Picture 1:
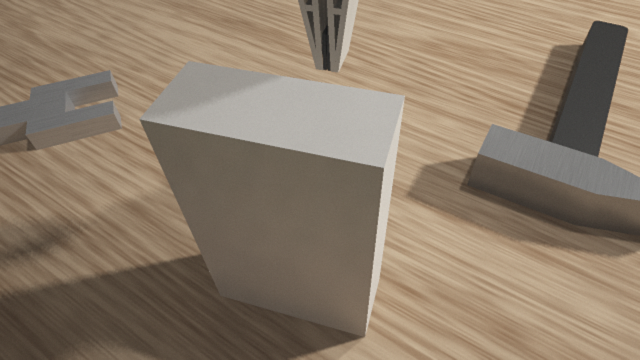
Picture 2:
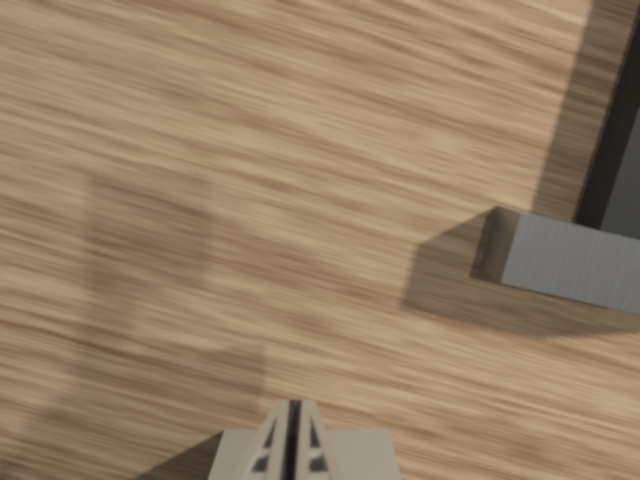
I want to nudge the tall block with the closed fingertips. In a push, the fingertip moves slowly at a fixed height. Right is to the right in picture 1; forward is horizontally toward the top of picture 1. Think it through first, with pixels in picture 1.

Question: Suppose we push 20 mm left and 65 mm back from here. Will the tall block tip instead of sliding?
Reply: Center of mass: (290, 220)
Path: (332, 59) to (270, 185)
The push is 82 mm up, and the edge of the base is 14 mm past the center of mass.
Tipping takes table friction over about 0.2, and most tables have more.
Answer: Yes.
